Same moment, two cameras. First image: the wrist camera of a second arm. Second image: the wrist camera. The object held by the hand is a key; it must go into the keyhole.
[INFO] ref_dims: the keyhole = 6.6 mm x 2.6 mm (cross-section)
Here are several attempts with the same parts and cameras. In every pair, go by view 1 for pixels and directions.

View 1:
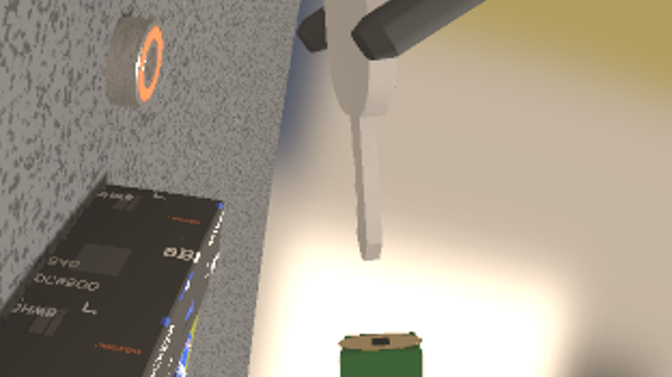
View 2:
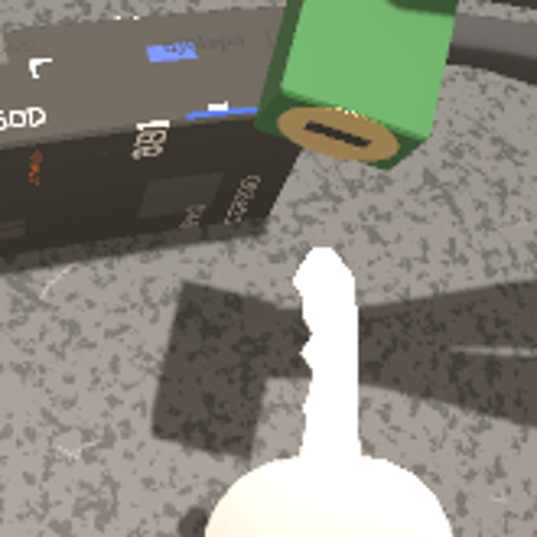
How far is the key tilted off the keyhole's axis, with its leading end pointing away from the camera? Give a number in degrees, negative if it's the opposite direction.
15

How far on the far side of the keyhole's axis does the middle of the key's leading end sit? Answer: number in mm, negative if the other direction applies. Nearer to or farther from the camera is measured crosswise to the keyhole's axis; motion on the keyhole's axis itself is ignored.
-1.3

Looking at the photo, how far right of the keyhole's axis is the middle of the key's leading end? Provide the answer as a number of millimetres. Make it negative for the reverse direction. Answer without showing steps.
-0.9

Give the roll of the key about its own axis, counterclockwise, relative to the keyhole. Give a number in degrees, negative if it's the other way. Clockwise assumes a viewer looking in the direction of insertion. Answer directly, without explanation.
14
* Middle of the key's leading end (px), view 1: (370, 258)

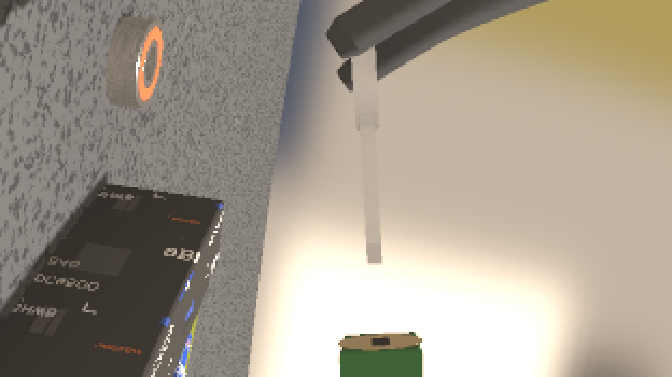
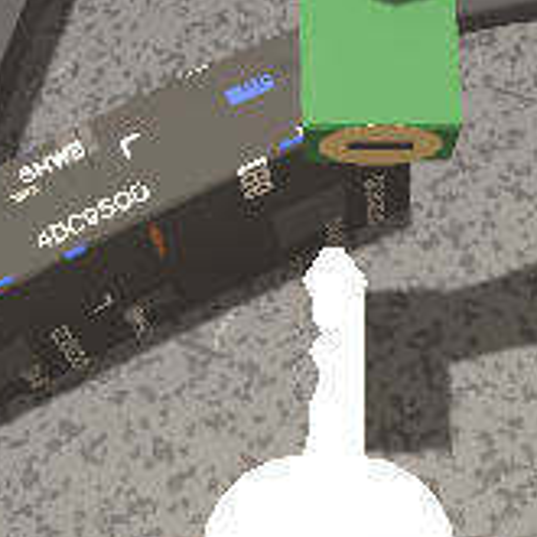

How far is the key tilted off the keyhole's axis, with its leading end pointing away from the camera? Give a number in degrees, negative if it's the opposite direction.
-2

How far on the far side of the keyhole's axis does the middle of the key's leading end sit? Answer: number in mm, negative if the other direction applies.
4.9

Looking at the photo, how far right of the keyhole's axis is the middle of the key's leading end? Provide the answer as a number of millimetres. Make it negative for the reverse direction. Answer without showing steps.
-0.3

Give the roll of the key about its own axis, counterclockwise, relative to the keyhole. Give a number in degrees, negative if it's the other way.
0
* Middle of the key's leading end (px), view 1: (374, 263)
